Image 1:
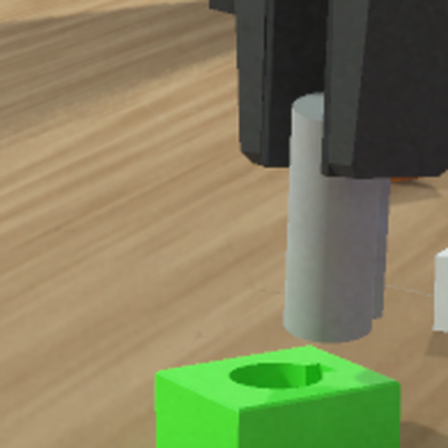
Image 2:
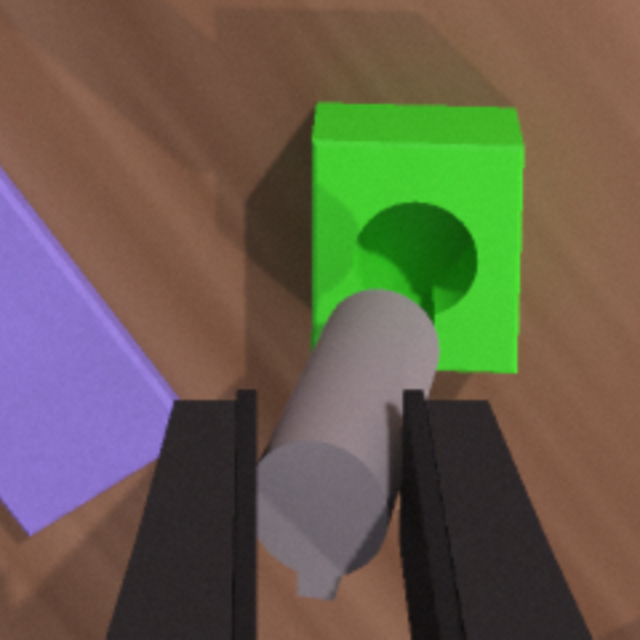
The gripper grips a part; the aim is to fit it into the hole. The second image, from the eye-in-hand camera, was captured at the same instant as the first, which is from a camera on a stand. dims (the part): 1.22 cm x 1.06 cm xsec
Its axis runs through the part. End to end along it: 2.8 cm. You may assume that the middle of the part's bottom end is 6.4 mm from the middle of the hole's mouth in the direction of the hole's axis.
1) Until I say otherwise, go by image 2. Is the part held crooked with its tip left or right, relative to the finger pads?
Right

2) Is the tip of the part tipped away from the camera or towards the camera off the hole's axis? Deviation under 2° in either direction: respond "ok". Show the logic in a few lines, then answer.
Tip at (381, 345)
20 mm back along its center line: (338, 454)
If it were straight, that would be at (379, 474)
The difference has a component of 17.0 px towards the camera
At about 11.63 px/mm, that's 17.0 / 11.63 = 1.5 mm
Its back end leans asin(1.5 / 20) = 4° that way, so its tip points away from the camera
=> Away

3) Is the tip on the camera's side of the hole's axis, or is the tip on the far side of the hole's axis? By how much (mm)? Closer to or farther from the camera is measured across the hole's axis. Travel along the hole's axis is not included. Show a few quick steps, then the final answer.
Image 2: tip at (381, 345), hole at (415, 259)
Image 1: tip at (327, 324), hole at (276, 375)
Let g be the gap along the axis, d the offset away from image 2's camera, and s the offset to the right in image 2
s ≈ -3.2 mm
In image 2 it looks 7.4 mm out along the axis: 0.43 g + 0.9 d + 0.02 s = 7.4
In image 1 it looks 6.2 mm out along the axis: 0.96 g + 0.16 d + 0.23 s = 6.2
Solving: g = 6.3 mm, d = 5.3 mm
=> 5.3 mm to the far side

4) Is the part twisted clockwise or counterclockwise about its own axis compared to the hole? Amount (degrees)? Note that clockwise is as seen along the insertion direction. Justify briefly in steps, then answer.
Across its tip, its midline runs from (324, 338) to (438, 351)
Matched to the hole, that would run from (324, 338) to (438, 351)
So it's rolled about 0°
=> 0°

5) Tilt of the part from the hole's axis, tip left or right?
Right

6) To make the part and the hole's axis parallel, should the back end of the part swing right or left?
Right

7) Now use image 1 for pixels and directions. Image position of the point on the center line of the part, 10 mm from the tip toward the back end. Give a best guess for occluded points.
(331, 249)

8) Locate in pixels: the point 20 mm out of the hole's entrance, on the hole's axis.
(277, 216)

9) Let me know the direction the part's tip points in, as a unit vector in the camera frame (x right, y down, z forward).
[0.06, 0.89, 0.45]

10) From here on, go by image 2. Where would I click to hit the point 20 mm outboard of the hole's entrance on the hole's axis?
(419, 371)

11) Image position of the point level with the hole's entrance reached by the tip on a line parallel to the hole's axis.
(381, 311)

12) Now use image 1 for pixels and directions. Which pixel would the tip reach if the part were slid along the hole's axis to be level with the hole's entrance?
(327, 375)

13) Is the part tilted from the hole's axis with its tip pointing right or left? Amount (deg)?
2° left
